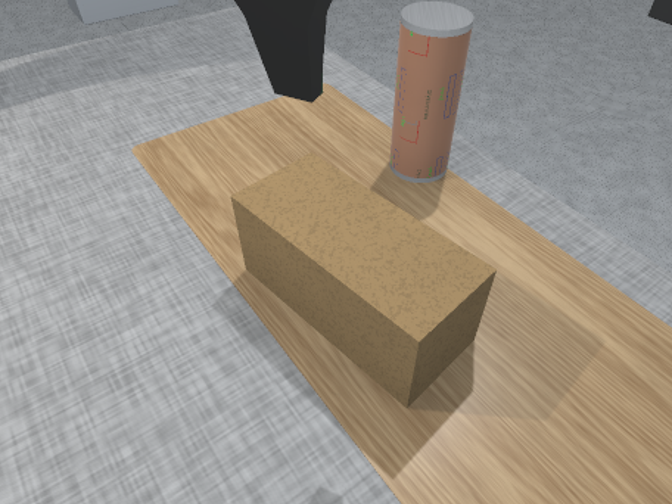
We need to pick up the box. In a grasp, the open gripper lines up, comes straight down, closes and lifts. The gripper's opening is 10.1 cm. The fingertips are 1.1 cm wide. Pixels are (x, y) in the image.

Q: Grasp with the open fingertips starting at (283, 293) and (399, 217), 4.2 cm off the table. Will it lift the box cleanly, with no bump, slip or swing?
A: Yes
